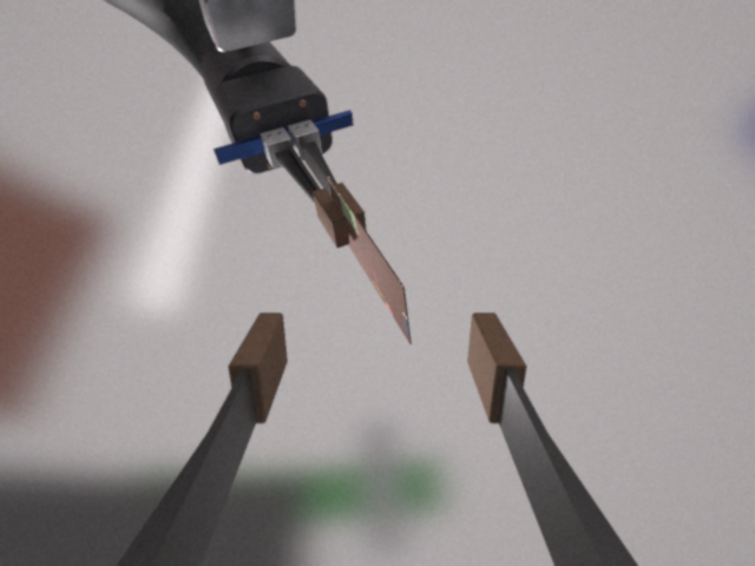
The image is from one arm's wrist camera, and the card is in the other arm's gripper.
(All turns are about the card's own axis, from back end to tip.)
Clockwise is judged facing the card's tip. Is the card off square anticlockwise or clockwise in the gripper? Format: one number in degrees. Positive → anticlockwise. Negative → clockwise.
6
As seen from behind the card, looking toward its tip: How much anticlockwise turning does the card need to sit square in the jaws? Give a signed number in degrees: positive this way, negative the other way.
6
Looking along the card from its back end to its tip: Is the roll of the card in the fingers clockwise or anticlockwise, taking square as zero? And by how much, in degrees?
Clockwise, 6°
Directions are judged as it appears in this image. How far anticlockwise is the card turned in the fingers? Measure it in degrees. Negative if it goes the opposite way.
6
